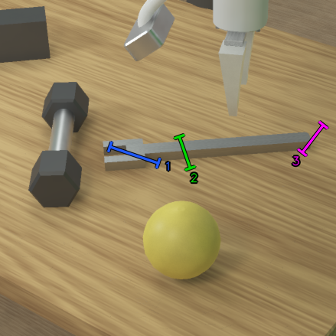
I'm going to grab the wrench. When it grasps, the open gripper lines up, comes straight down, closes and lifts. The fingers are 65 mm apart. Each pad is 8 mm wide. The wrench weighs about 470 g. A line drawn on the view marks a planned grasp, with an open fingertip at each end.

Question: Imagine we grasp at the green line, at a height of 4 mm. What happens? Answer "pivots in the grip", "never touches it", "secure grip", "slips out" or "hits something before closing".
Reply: secure grip
